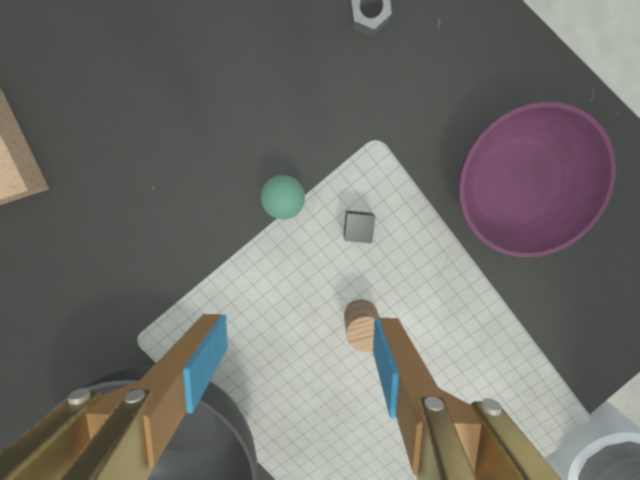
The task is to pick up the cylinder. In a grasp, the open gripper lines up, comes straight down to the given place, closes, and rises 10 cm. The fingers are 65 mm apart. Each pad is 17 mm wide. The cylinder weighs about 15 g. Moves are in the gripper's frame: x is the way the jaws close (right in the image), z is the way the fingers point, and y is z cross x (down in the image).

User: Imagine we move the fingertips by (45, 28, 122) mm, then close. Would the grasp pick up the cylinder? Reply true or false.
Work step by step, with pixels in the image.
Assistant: Open fingertips: (326, 291) and (404, 292)
Their height above the table: 9 mm
Way in: clear.
Between the pads: nothing. They close 2 mm to the side of it.
Answer: false
